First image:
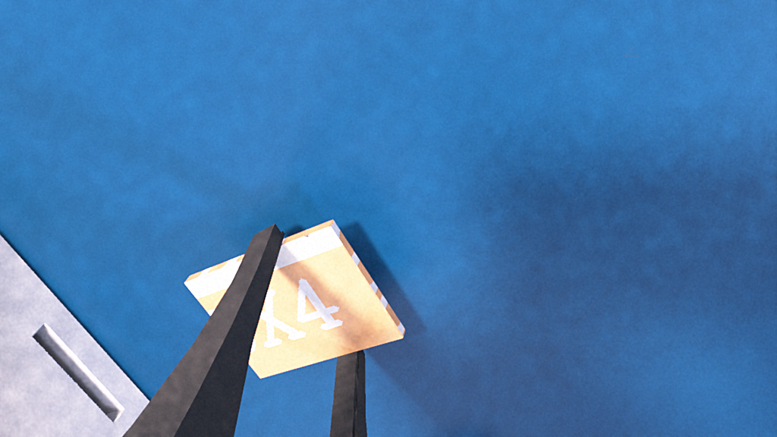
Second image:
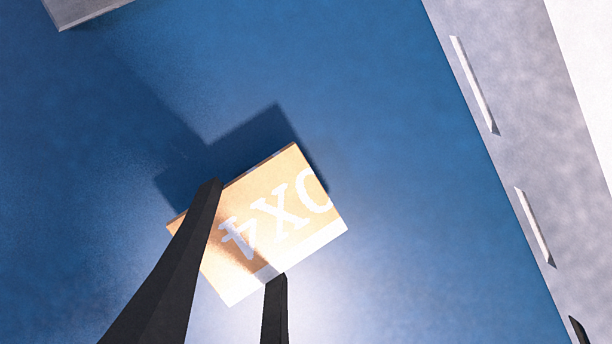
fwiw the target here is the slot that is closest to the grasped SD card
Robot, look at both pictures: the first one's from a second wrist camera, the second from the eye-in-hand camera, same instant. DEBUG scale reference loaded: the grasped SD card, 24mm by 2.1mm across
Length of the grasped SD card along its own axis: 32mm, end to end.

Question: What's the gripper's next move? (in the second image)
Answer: It's lined up and straight, so slide it straight in.
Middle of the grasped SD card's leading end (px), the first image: (225,328)
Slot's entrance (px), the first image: (80,374)
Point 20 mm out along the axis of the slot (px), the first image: (145,352)
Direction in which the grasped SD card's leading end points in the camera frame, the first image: [-0.84, 0.32, 0.43]
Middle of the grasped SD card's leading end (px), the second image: (321,186)
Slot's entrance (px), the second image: (475,87)
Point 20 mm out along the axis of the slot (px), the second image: (402,134)
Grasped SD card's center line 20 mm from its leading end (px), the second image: (244,236)
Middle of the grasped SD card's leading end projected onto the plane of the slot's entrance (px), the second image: (476,86)
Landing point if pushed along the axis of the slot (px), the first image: (79,376)
